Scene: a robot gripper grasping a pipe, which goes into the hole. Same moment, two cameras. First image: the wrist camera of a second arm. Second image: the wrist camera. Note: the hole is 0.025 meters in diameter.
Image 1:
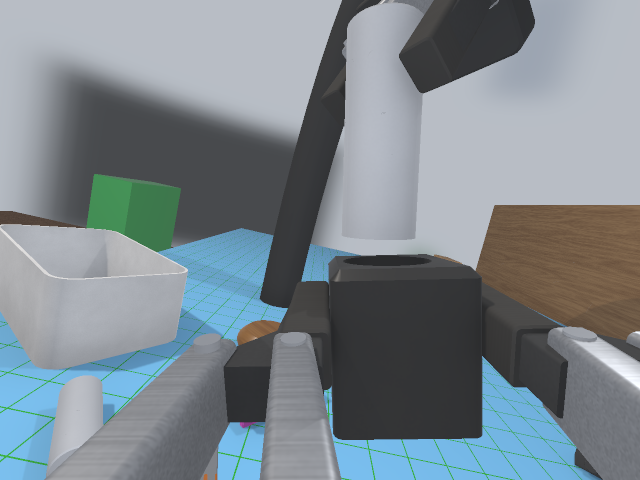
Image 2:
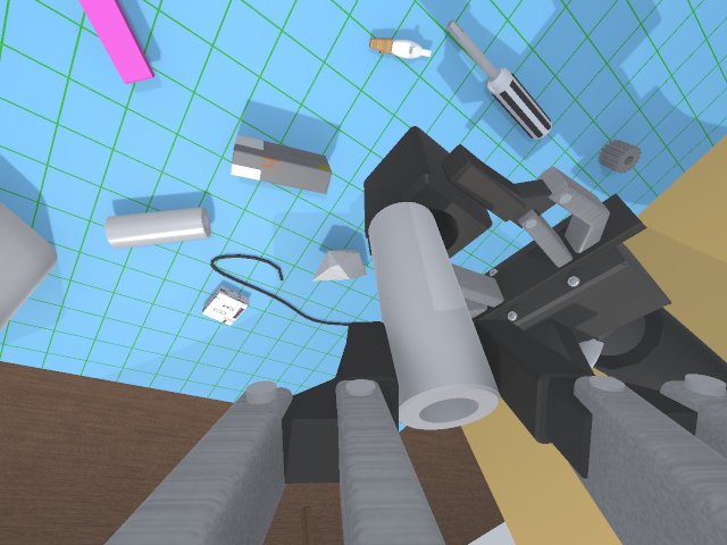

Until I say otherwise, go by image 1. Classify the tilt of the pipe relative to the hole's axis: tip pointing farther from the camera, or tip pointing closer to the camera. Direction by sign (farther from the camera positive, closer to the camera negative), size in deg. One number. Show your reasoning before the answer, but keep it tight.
If it were straight, the pipe would be seen about 88° from end-on
It's seen about 85° from end-on
Its tail end leans 88 - 85 = 3° closer to the camera, so its tip points farther from the camera
=> 3
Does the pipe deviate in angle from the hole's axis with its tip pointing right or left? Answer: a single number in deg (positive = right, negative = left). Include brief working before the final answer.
Tip at (377, 236)
50 mm back along its center line: (383, 77)
If it were straight, that would be at (375, 81)
The difference has a component of 9.0 px right
At about 3.22 px/mm, that's 9.0 / 3.22 = 2.8 mm
Its tail end leans asin(2.8 / 50) = 3° that way, so its tip points left
=> -3
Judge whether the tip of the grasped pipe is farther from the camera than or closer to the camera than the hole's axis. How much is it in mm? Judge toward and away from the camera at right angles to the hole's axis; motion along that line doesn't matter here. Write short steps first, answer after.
Image 1: tip at (377, 236), hole at (385, 260)
Image 2: tip at (401, 229), hole at (426, 235)
Let g be the gap along the axis, d the offset away from image 1's camera, and s the offset to the right in image 1
s ≈ -2.3 mm
In image 1 it looks 7.9 mm out along the axis: 0.99 g + 0.11 d = 7.9
In image 2 it looks -3.8 mm out along the axis: 0.66 g - 0.67 d - 0.33 s = -3.8
Solving: g = 6.5 mm, d = 13.2 mm
=> 13.2 mm farther
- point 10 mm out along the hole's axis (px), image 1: (385, 225)
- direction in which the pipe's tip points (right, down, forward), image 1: [-0.02, 0.99, 0.11]
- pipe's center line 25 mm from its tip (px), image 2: (415, 281)
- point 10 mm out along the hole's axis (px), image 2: (429, 253)
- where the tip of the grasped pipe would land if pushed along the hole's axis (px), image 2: (400, 218)
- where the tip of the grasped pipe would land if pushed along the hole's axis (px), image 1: (378, 255)
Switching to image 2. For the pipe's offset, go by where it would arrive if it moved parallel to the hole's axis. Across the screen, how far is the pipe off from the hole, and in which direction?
8.4 mm to the left
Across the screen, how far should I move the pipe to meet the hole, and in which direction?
8.4 mm to the right
